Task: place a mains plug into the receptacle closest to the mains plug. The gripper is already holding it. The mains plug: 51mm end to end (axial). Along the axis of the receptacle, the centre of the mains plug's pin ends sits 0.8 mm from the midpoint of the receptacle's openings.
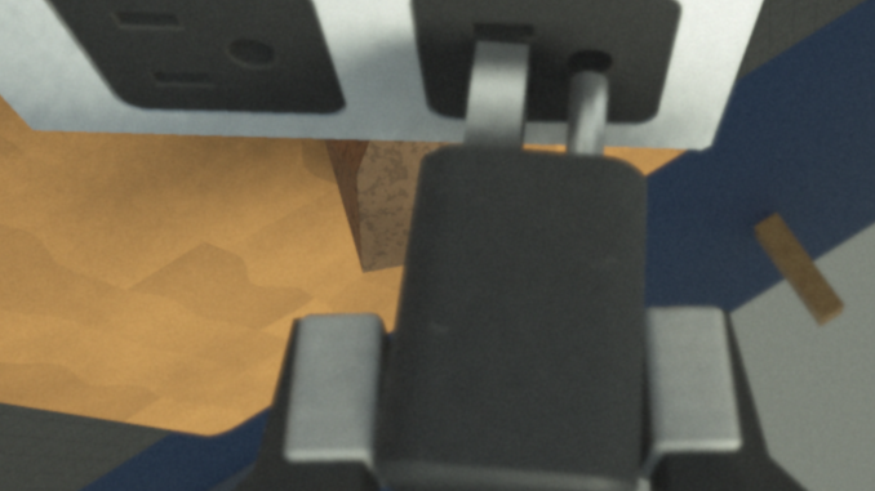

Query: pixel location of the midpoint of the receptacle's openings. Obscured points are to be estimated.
(544,63)
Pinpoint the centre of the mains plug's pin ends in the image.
(543,75)
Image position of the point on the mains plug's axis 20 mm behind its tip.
(530,217)
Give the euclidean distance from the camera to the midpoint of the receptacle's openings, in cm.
11.6 cm
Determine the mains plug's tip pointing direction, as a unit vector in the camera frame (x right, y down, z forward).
[0.08, -0.88, 0.47]
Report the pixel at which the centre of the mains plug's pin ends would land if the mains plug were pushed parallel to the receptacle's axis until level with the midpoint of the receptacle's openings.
(544,69)
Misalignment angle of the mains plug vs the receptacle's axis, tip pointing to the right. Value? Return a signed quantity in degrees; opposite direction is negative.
3.2
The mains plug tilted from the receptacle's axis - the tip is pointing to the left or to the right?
right
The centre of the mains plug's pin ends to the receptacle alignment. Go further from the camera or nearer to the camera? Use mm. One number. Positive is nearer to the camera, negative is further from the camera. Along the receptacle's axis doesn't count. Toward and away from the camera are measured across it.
1.5
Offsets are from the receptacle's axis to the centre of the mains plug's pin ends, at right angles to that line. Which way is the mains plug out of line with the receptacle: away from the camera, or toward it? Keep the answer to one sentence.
It is out of line away from the camera.
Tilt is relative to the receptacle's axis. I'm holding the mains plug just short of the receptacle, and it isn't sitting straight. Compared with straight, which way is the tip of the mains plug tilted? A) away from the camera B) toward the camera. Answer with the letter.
B
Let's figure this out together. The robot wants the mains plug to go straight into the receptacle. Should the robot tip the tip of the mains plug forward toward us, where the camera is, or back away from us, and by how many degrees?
Back away from us, 1.9 degrees.
